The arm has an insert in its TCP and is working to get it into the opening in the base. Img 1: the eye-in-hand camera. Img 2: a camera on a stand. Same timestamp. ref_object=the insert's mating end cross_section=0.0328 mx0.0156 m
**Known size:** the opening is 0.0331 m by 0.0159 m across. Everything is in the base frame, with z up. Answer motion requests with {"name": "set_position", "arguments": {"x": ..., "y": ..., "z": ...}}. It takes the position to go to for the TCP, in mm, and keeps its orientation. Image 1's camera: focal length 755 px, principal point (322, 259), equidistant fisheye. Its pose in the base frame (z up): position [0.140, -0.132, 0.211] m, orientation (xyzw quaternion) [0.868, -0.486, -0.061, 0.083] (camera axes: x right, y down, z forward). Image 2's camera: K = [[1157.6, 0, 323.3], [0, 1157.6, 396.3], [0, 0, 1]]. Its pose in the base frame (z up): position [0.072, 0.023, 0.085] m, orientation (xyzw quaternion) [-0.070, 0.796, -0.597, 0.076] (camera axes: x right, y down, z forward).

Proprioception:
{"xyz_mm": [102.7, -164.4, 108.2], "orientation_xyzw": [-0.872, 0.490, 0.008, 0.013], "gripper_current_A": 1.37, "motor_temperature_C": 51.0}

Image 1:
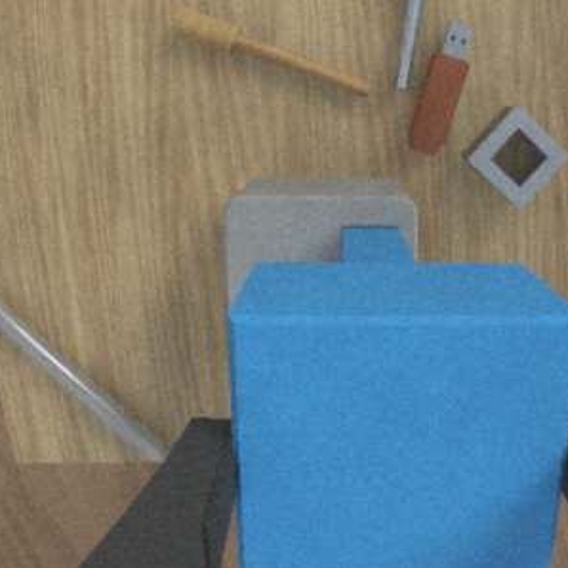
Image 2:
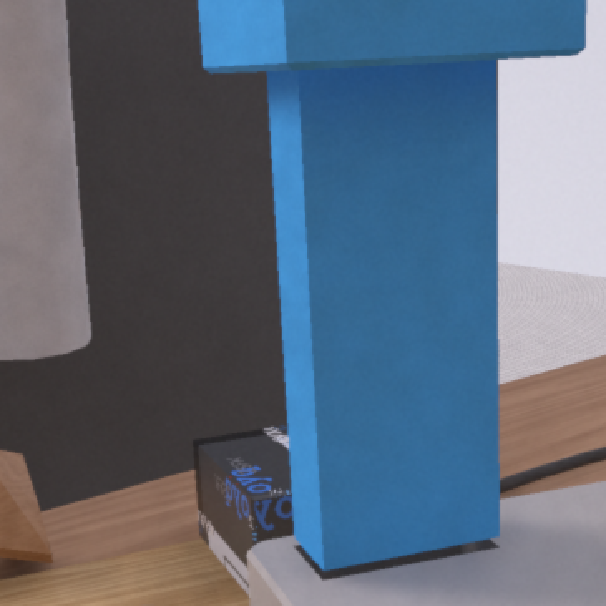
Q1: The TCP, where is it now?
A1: [102.7, -164.4, 108.2]

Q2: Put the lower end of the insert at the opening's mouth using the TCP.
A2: {"name": "set_position", "arguments": {"x": 102.8, "y": -164.3, "z": 106.5}}

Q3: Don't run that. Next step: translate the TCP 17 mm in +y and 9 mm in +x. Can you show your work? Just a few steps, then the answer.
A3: Now at [102.7, -164.4, 108.2]
Move by [9.0, 17.0, 0.0]
x: 102.7 + 9.0 = 111.7
y: -164.4 + 17.0 = -147.4
z: 108.2 + 0.0 = 108.2
Final answer: {"name": "set_position", "arguments": {"x": 111.7, "y": -147.4, "z": 108.2}}
